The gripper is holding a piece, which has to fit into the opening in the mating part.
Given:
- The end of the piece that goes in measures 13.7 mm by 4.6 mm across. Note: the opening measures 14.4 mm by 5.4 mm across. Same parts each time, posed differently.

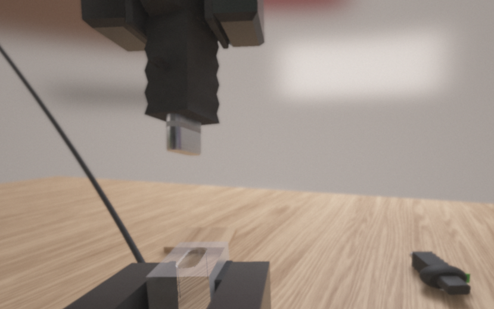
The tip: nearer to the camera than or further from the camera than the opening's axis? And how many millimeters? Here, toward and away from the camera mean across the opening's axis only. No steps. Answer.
further, 6.1 mm
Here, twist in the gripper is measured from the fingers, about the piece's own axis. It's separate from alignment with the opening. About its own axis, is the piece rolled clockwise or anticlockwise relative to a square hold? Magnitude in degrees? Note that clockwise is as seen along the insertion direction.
clockwise, 16°
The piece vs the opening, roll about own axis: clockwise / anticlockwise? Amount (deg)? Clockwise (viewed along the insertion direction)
clockwise, 16°
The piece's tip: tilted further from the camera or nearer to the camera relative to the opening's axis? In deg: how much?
nearer, 11°
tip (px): [184, 152]
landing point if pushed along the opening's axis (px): [192, 249]

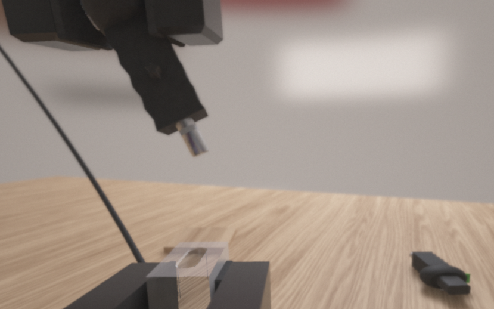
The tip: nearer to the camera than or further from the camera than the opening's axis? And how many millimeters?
further, 4.9 mm
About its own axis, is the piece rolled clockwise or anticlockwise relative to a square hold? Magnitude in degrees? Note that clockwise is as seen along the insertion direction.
anticlockwise, 13°
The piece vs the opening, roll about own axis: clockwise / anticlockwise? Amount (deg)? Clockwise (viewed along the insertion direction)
anticlockwise, 12°
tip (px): [201, 153]
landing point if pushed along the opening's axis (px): [208, 248]

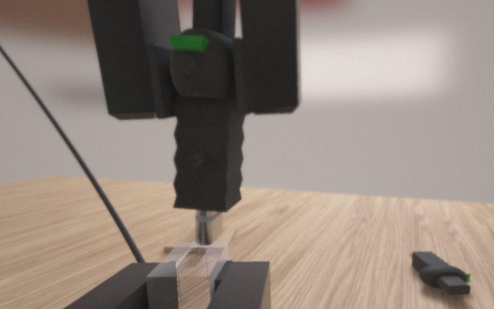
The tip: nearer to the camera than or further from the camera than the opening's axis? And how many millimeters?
nearer, 2.8 mm
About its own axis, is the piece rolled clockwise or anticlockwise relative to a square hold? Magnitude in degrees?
0°
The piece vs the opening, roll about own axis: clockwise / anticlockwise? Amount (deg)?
clockwise, 4°
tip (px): [209, 237]
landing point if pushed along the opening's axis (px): [210, 258]
